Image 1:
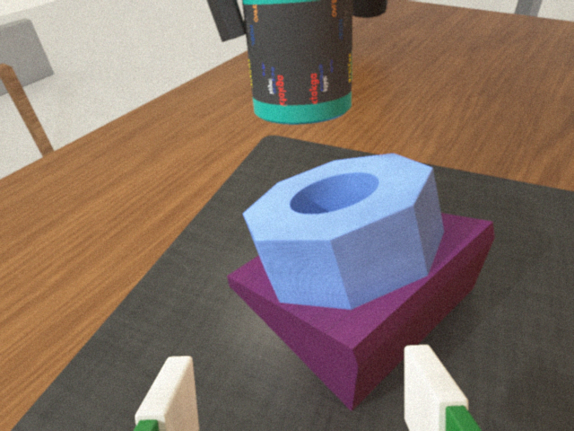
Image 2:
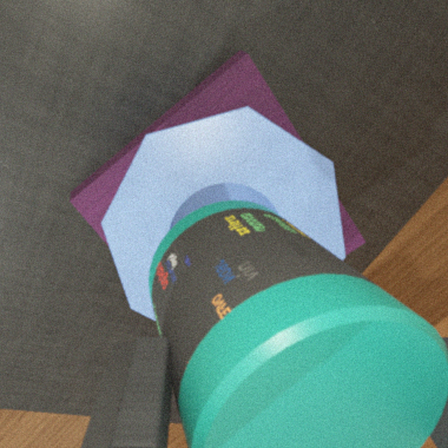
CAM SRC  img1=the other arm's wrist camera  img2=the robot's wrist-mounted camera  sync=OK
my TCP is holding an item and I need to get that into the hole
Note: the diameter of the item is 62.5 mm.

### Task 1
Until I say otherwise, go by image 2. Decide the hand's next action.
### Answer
Tilt the item's back end 13 degrees left and 7 degrees up in the image, pivoting on its leading end. Move the item 0.0044 m right and 0.0019 m down in the image. Then guide it straight in.
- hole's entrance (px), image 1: (333, 191)
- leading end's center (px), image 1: (302, 109)
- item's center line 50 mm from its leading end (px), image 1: (298, 25)
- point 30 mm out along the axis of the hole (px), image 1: (321, 151)
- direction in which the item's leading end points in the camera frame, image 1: [0.07, 0.86, 0.51]
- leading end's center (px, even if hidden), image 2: (225, 275)
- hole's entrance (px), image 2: (226, 242)
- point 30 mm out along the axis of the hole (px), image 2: (230, 258)
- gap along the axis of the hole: 0.0599 m
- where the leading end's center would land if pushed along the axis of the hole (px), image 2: (218, 238)
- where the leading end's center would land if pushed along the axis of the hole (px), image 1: (326, 192)
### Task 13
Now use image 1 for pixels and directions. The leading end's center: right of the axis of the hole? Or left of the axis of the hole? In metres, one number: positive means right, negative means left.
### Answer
-0.0044
